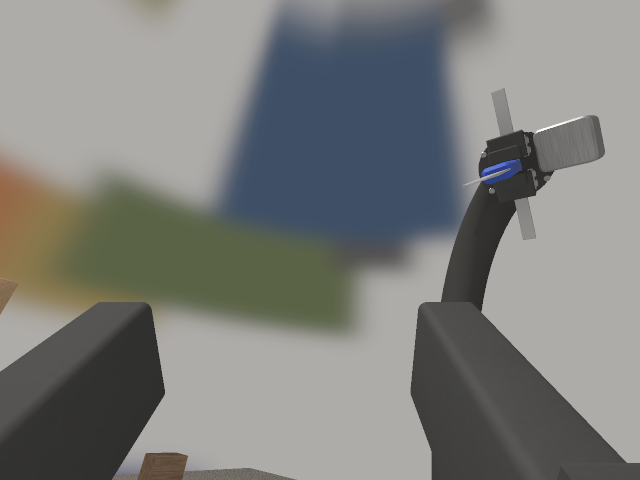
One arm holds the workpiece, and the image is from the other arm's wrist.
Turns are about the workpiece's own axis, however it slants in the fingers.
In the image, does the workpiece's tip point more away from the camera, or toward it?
Toward

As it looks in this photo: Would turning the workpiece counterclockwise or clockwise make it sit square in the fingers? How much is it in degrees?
Clockwise, 4.9 degrees

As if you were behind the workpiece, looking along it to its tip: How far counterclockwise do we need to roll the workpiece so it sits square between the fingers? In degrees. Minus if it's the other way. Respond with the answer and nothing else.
4.9
